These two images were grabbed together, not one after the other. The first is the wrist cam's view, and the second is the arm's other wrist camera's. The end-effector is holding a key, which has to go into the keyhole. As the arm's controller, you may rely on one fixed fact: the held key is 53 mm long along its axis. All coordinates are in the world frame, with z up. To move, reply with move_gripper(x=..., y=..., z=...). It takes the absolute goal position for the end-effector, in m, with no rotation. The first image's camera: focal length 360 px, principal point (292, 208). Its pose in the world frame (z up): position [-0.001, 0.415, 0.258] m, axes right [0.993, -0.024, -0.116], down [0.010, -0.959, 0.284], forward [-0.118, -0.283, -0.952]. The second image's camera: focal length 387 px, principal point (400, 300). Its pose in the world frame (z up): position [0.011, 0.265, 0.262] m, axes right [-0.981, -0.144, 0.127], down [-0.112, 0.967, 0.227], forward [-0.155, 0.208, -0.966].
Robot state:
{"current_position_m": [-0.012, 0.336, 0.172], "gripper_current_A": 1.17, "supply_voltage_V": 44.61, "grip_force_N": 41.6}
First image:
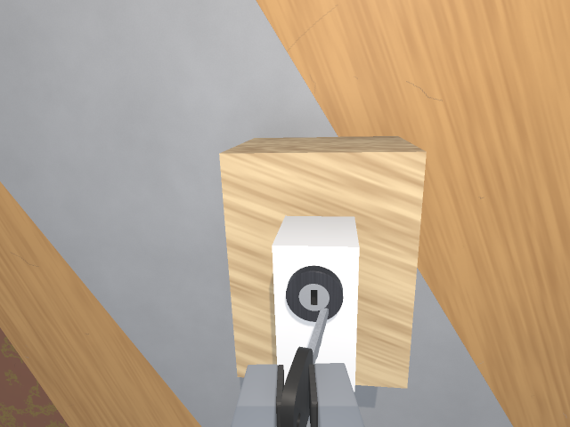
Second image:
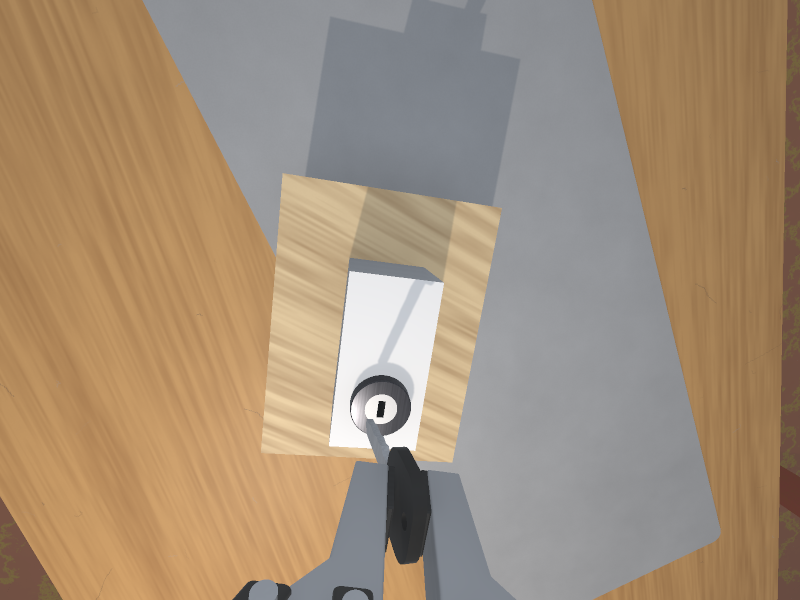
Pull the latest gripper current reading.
1.17 A

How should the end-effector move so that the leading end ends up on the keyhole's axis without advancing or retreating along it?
move_gripper(x=-0.017, y=0.336, z=0.172)
